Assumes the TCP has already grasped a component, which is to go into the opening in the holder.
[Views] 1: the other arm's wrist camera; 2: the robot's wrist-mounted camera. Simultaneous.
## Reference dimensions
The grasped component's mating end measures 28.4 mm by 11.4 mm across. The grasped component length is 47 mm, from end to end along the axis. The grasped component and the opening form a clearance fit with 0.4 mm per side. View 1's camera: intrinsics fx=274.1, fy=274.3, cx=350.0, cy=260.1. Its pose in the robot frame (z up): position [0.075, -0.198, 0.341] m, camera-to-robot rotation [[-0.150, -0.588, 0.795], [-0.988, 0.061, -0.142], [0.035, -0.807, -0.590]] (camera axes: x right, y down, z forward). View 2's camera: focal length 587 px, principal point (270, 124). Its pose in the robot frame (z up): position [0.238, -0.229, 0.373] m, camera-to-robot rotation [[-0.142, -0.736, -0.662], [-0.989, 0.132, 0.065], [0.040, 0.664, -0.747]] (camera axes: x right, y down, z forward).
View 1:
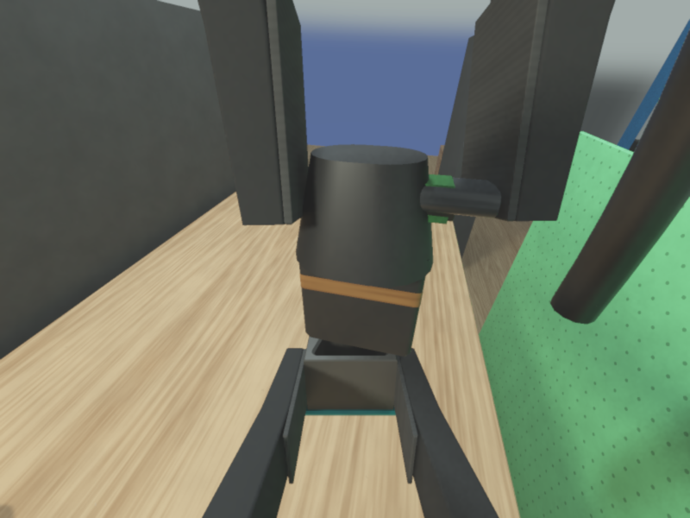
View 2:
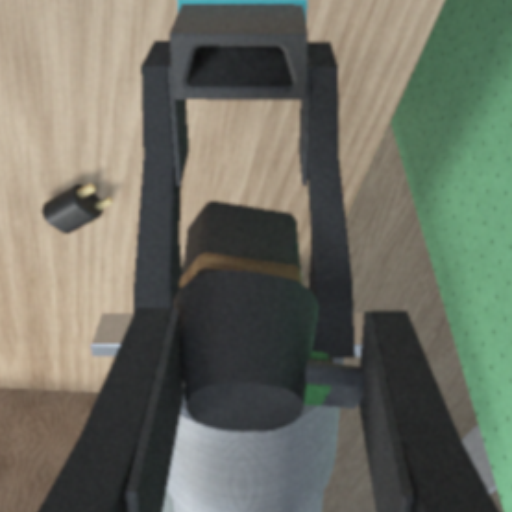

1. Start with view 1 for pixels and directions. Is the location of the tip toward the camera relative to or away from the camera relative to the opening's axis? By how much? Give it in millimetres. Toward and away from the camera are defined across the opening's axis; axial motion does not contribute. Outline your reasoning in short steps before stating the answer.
View 1: tip at (359, 331), opening at (350, 343)
View 2: tip at (247, 221), opening at (239, 68)
Let g be the gap along the axis, d the offset away from view 1's camera, and s the offset to the right in view 1
s ≈ 3.1 mm
In view 1 it looks 3.2 mm out along the axis: 0.77 g + 0.64 d - 0.01 s = 3.2
In view 2 it looks 37.8 mm out along the axis: 0.39 g - 0.91 d - 0.09 s = 37.8
Solving: g = 28.7 mm, d = -29.5 mm
Answer: Toward, 29.5 mm
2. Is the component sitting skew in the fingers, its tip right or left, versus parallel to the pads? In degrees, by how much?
Left, 2 degrees
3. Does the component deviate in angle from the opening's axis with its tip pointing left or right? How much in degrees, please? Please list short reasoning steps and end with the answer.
Tip at (359, 331)
30 mm back along its center line: (364, 235)
If it were straight, that would be at (361, 227)
The difference has a component of 2.8 px right
At about 4.36 px/mm, that's 2.8 / 4.36 = 0.6 mm
Its rear end leans asin(0.6 / 30) = 1° that way, so its tip points left
Answer: Left, 1 degree
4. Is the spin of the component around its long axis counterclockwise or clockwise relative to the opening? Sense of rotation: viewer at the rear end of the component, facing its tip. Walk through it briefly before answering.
Across its tip, its midline runs from (315, 322) to (407, 340)
Matched to the opening, that would run from (312, 330) to (406, 332)
So it's rolled about 14° clockwise
Answer: Clockwise
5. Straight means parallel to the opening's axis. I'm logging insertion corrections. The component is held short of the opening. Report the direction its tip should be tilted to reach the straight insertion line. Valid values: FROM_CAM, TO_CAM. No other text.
TO_CAM
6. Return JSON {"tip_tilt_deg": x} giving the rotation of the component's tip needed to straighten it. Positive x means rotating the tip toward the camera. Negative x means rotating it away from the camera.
{"tip_tilt_deg": 9}
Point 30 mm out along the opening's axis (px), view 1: (350, 279)
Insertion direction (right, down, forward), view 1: [0.00, 0.92, 0.39]
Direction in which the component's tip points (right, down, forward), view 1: [-0.02, 0.85, 0.53]
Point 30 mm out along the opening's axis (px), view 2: (233, 121)
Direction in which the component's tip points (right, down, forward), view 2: [-0.02, -0.61, 0.80]
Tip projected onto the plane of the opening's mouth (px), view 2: (249, 160)
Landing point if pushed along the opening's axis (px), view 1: (358, 404)
